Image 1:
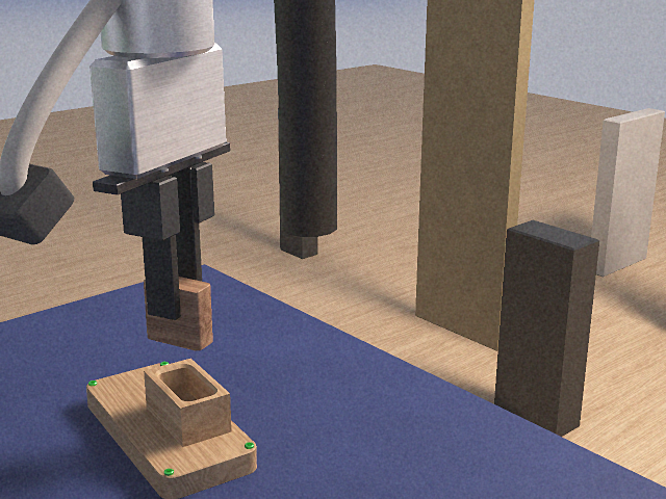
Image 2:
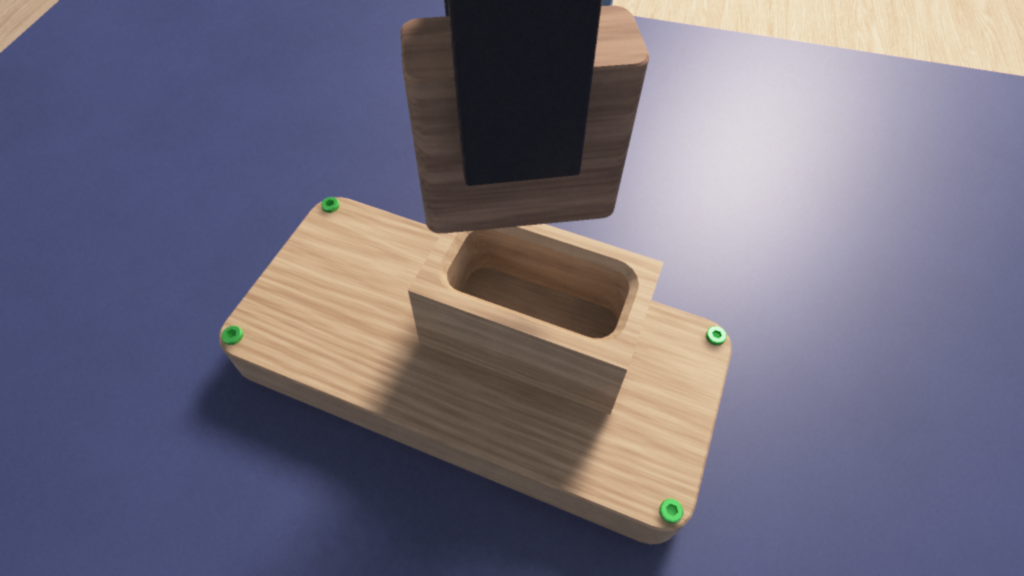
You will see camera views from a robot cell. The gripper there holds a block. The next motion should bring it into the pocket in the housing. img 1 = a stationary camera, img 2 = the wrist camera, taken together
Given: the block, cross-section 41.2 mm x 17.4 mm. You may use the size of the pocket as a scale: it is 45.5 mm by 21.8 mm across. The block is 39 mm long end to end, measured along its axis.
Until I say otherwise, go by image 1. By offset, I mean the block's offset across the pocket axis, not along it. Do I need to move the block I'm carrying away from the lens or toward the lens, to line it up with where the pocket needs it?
I need to move it toward the lens.
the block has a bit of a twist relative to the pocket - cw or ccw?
ccw
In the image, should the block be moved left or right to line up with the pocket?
Right
